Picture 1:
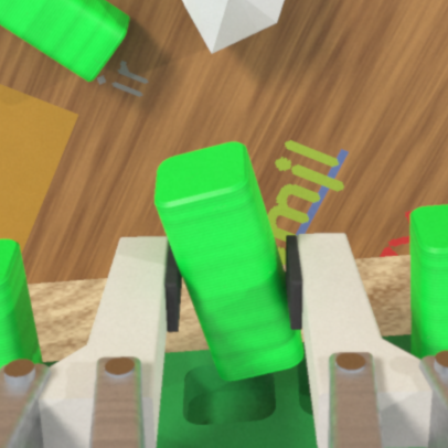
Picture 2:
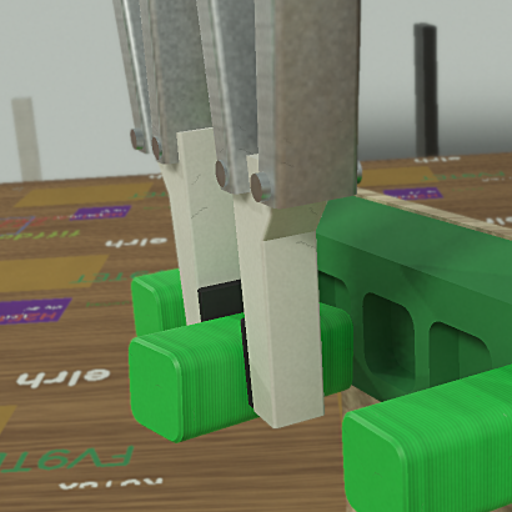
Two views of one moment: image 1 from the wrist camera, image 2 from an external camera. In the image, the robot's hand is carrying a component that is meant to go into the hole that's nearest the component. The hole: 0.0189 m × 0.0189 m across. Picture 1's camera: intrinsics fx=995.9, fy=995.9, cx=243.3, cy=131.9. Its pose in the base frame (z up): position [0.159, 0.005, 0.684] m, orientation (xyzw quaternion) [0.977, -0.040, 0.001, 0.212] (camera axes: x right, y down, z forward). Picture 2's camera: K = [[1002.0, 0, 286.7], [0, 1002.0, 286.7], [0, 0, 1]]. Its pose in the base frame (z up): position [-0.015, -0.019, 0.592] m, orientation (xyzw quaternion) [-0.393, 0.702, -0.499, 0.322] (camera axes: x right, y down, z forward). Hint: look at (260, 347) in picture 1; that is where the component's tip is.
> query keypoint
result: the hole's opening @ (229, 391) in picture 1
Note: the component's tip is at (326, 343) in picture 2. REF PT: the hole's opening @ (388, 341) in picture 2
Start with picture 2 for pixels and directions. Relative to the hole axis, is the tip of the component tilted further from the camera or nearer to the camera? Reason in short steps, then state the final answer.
If it were straight, the component would be seen about 62° from end-on
It's seen about 50° from end-on
Its rear end leans 62 - 50 = 12° nearer to the camera, so its tip points further from the camera
=> Further

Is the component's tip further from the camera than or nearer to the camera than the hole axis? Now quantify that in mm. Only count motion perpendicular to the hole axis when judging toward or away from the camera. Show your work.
Picture 2: tip at (326, 343), hole at (388, 341)
Picture 1: tip at (260, 347), hole at (229, 391)
Let g be the gap along the axis, d the offset away from picture 2's camera, and s the offset downward in picture 2
s ≈ -2.9 mm
In picture 2 it looks 12.5 mm out along the axis: 0.85 g + 0.52 d = 12.5
In picture 1 it looks 7.2 mm across the axis (right is positive): 0.94 d - 0.35 s = 7.2
Solving: g = 10.7 mm, d = 6.6 mm
=> 6.6 mm further
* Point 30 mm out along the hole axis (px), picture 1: (216, 268)
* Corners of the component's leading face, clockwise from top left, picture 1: (221, 330), (296, 312), (302, 365), (222, 383)
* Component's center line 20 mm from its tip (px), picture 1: (234, 269)
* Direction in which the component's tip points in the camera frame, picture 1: [0.26, 0.85, 0.46]
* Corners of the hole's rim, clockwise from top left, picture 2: (361, 288), (413, 310), (415, 398), (364, 370)
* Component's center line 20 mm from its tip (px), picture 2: (251, 363)
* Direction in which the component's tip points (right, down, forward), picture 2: [0.77, -0.17, 0.62]
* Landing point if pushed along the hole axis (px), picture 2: (368, 332)
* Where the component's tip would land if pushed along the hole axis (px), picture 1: (264, 389)
